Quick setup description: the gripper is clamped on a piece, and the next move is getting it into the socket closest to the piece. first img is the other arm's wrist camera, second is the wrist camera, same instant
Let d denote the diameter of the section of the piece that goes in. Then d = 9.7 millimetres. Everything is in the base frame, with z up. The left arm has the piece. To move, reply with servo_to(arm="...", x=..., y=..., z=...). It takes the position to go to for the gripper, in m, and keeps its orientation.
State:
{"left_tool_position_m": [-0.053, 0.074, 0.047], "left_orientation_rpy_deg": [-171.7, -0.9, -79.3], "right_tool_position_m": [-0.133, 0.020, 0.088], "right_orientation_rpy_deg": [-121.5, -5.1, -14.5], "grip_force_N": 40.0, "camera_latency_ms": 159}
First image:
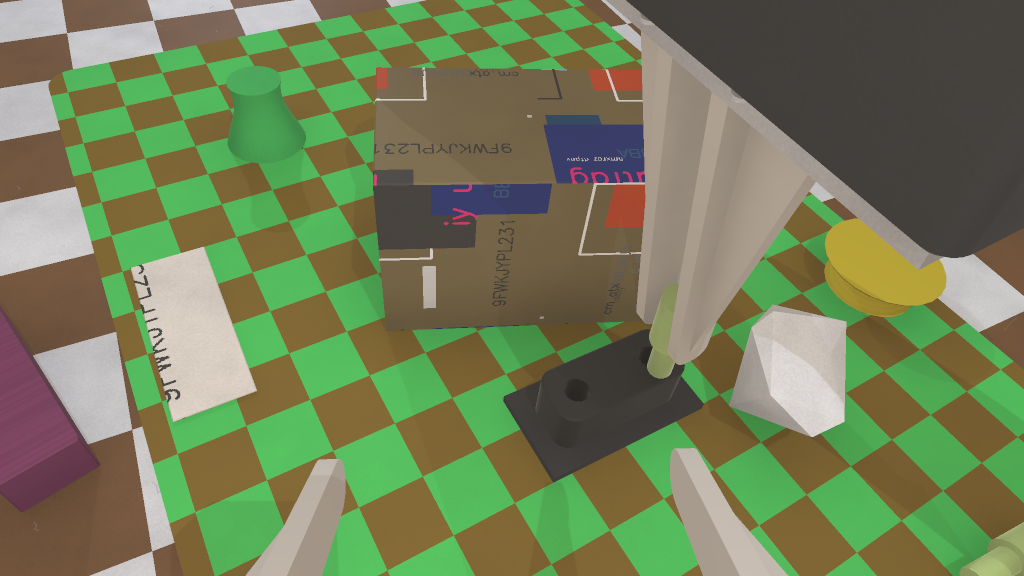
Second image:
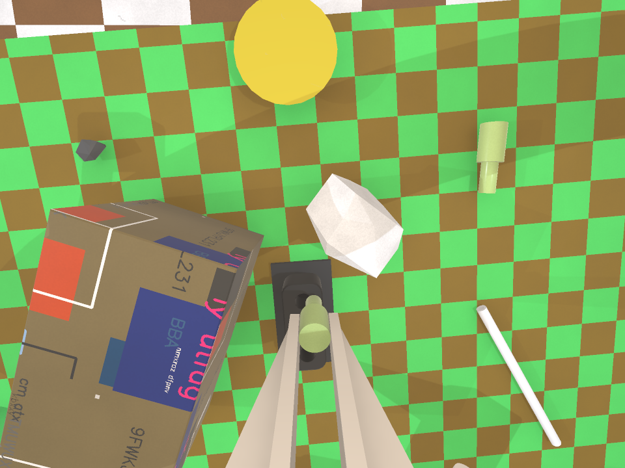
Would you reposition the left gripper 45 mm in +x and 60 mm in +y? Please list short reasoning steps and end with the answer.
Now at [-0.053, 0.074, 0.047]
Move by [0.045, 0.060, 0.000]
x: -0.053 + 0.045 = -0.008
y: 0.074 + 0.060 = 0.134
z: 0.047 + 0.000 = 0.047
So: servo_to(arm="left", x=-0.008, y=0.134, z=0.047)
